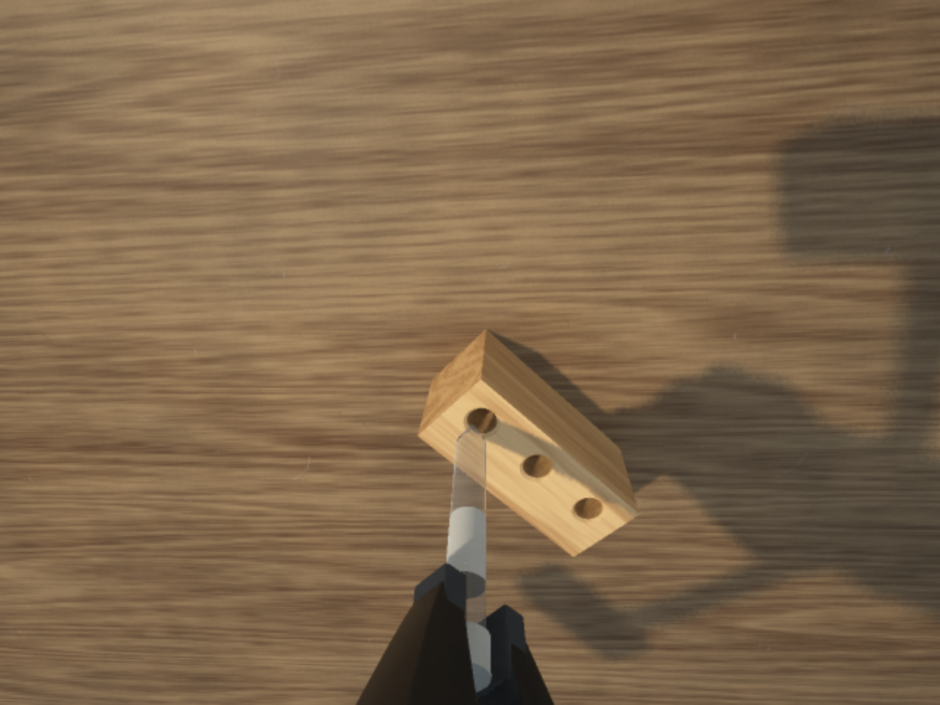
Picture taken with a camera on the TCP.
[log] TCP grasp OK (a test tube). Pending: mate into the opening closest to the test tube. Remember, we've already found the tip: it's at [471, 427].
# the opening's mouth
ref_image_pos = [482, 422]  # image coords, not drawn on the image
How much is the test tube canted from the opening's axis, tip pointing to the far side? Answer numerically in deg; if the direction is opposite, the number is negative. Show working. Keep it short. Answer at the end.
Tip at [471, 427]
50 mm back along its center line: [466, 550]
If it were straight, that would be at [458, 544]
The difference has a component of 5.1 px to the far side
At about 2.89 px/mm, that's 5.1 / 2.89 = 1.8 mm
Its rear end leans asin(1.8 / 50) = 2° that way, so its tip points to the near side
Answer: -2

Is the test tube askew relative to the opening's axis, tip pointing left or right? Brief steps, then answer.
Tip at [471, 427]
50 mm back along its center line: [466, 550]
If it were straight, that would be at [458, 544]
The difference has a component of 8.9 px right
At about 4.03 px/mm, that's 8.9 / 4.03 = 2.2 mm
Its rear end leans asin(2.2 / 50) = 3° that way, so its tip points left
Answer: left

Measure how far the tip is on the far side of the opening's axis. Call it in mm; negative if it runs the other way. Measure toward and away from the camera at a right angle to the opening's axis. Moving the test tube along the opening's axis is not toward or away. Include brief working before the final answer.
Tip at [471, 427], opening at [482, 422]
Gap along the axis ≈ 3.9 mm
Pushed straight in, it lands at [472, 421]
Its miss has a component of 0.6 px to the near side
Scale that way ≈ 2.45 px/mm
Offset = 0.6 / 2.45 = 0.2 mm
Answer: -0.2

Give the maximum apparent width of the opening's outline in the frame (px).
31 px

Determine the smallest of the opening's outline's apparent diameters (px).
25 px

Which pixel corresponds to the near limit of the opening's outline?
[483, 410]

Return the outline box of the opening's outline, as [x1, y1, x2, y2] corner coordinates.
[466, 410, 497, 435]

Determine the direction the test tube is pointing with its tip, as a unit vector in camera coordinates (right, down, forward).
[0.03, -0.49, 0.87]

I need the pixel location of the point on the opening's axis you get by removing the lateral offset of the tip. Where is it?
[481, 429]
